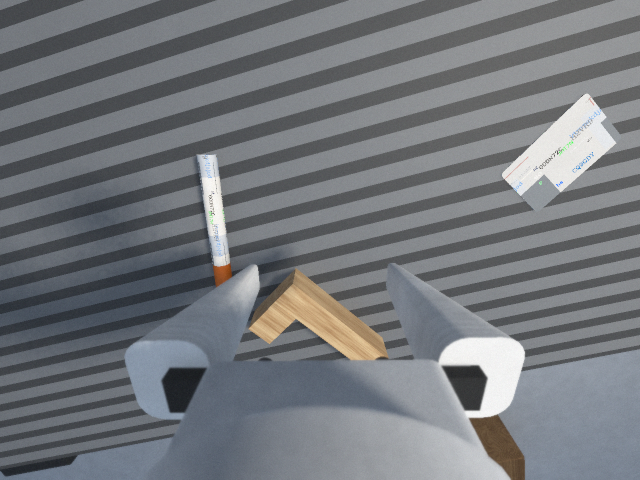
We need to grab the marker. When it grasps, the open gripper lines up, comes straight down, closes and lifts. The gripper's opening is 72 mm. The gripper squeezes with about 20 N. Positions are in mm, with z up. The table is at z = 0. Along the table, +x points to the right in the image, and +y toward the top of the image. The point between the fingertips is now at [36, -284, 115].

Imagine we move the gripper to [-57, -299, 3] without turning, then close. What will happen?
It's held firmly, and lifts cleanly.

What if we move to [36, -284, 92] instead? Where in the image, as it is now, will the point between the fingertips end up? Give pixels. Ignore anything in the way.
[322, 259]

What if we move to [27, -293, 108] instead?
[308, 285]
